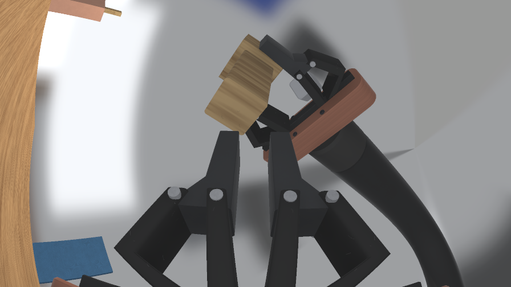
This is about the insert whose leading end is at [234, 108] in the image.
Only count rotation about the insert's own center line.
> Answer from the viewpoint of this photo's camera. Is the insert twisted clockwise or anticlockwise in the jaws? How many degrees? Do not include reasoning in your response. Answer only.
Anticlockwise, 6 deg
